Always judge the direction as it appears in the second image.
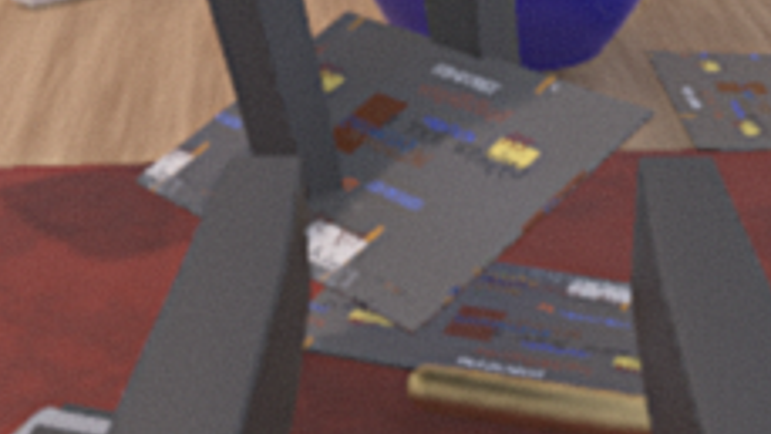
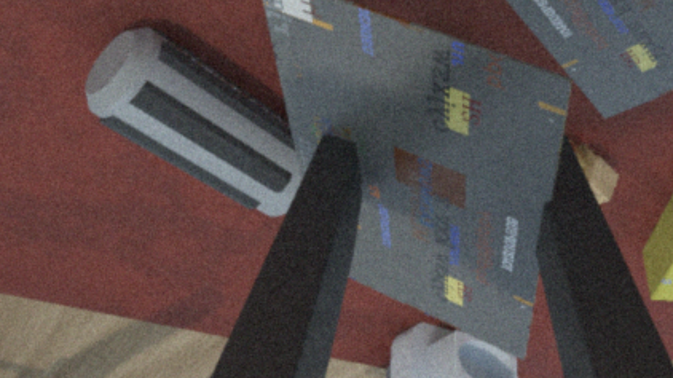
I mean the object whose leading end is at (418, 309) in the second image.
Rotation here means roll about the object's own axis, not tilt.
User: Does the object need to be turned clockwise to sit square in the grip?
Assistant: no

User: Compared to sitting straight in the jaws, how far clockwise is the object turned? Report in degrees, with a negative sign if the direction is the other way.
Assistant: +28
